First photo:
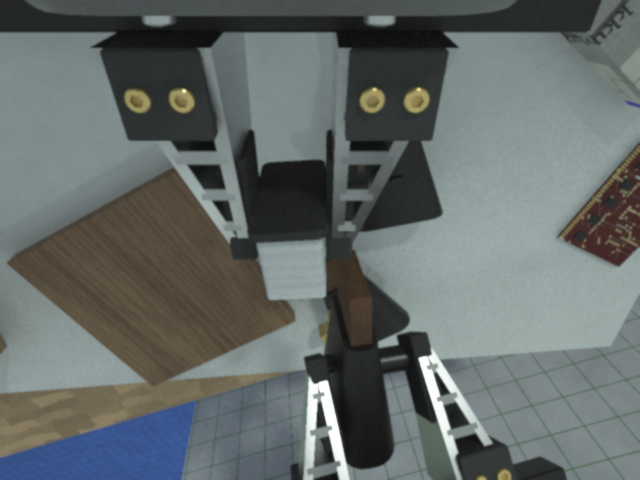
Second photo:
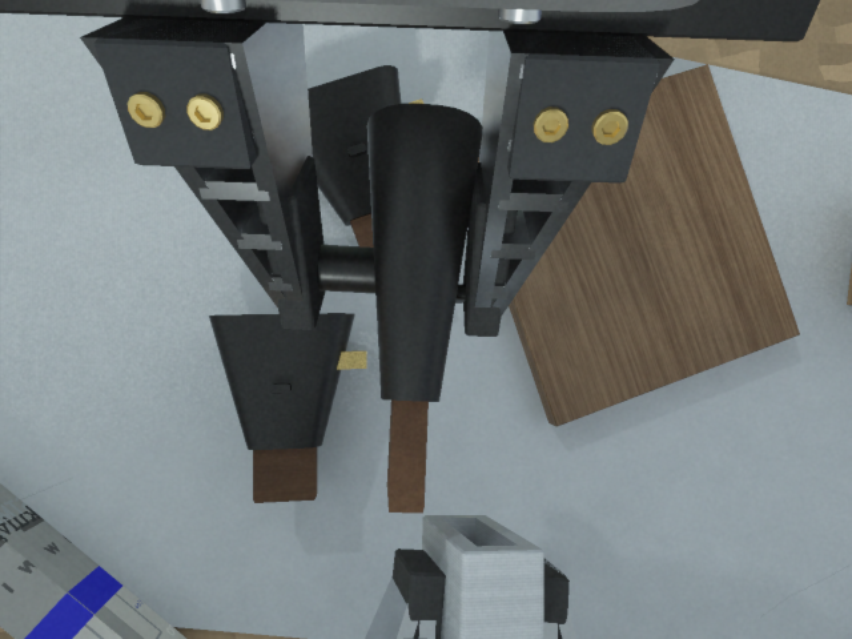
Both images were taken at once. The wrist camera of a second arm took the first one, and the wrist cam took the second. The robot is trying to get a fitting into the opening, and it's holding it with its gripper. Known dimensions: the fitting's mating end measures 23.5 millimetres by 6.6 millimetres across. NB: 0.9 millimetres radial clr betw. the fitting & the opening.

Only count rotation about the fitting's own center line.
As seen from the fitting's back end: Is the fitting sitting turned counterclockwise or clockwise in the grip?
counterclockwise

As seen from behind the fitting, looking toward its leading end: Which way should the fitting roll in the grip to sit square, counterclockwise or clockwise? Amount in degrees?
clockwise, 5°

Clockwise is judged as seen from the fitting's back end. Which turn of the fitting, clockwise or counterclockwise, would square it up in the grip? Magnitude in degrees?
clockwise, 5°

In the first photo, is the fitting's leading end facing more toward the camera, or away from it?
toward
